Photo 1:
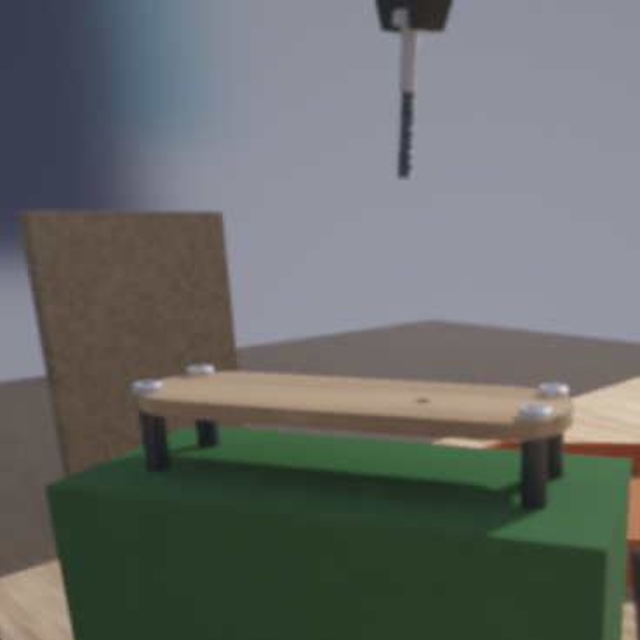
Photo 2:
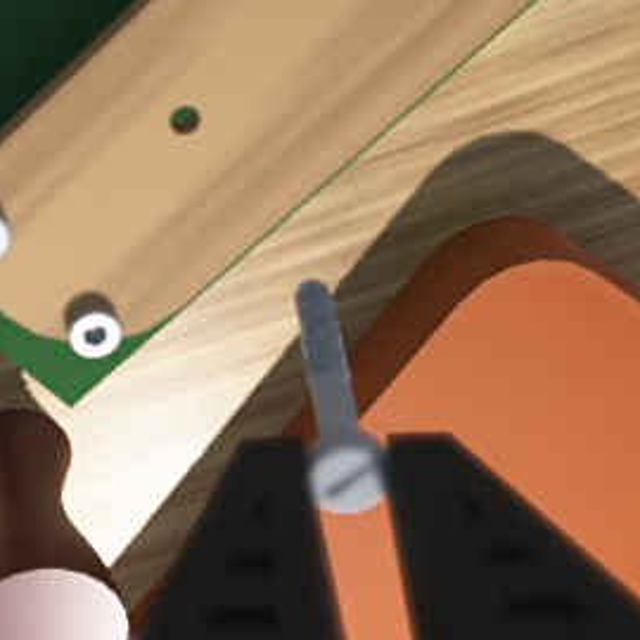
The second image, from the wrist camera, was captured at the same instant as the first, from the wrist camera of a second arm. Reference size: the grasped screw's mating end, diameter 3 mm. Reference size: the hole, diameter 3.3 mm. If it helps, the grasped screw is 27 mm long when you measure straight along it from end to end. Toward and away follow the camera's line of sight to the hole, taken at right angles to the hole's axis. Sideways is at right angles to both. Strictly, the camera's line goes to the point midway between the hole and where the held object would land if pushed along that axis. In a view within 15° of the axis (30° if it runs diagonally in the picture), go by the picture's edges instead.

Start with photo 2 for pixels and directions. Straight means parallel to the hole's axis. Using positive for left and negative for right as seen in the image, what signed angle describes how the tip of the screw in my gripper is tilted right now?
-8°
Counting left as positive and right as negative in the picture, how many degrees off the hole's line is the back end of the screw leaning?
8°
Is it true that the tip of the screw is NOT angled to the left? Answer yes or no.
yes
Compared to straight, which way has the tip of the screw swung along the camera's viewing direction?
Away from the camera
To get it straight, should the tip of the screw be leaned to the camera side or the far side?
Lean it 4° to the camera side.
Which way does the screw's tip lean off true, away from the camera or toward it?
Away
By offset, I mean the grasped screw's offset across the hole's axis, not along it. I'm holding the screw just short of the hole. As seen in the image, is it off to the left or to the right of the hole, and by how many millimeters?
To the right, 2.9 mm
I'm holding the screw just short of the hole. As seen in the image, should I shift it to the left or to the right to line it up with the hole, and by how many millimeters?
To the left, 2.9 mm
